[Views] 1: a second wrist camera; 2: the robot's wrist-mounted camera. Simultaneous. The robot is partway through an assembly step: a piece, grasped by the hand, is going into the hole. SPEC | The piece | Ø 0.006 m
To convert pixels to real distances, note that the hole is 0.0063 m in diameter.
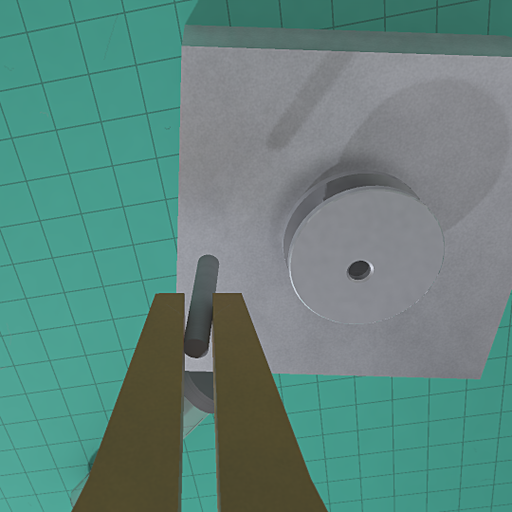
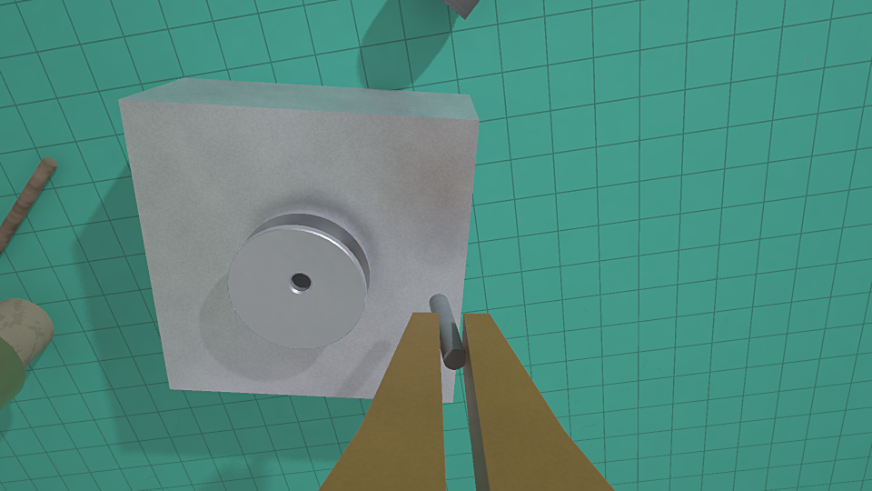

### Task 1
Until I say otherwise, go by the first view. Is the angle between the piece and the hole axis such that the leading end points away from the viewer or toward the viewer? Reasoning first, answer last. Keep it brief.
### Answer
Leading end at (208, 263)
30 mm back along its center line: (197, 336)
If it were straight, that would be at (211, 326)
The difference has a component of 6.9 px away from the viewer
At about 3.59 px/mm, that's 6.9 / 3.59 = 1.9 mm
Its rear end leans asin(1.9 / 30) = 4° that way, so its leading end points toward the viewer
Final answer: toward
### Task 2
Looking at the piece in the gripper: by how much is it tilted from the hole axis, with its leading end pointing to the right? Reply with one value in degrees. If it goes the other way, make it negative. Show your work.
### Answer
Leading end at (208, 263)
30 mm back along its center line: (197, 336)
If it were straight, that would be at (211, 326)
The difference has a component of 16.8 px to the left
At about 4.24 px/mm, that's 16.8 / 4.24 = 4.0 mm
Its rear end leans asin(4.0 / 30) = 8° that way, so its leading end points to the right
Final answer: 8
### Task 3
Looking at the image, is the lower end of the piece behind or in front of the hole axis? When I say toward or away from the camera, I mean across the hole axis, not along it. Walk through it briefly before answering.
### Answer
The first view: leading end at (208, 263), hole at (360, 271)
The second view: leading end at (438, 302), hole at (300, 283)
Let g be the gap along the axis, d the offset away from the first view's camera, and s the offset to the right in the first view
s ≈ -39.9 mm
In the first view it looks -19.6 mm out along the axis: 0.55 g + 0.82 d + 0.18 s = -19.6
In the second view it looks -11.2 mm out along the axis: 0.52 g - 0.62 d + 0.59 s = -11.2
Solving: g = 3.2 mm, d = -17.3 mm
Final answer: in front
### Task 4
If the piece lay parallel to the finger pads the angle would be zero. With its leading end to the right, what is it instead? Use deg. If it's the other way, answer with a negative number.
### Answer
6
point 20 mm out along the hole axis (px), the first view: (380, 310)
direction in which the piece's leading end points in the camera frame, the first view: [0.11, -0.56, 0.82]
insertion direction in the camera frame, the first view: [0.01, -0.48, 0.88]
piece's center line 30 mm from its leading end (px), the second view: (452, 351)
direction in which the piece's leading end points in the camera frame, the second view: [-0.10, -0.33, 0.94]
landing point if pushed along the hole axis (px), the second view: (438, 298)
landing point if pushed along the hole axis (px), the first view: (208, 258)
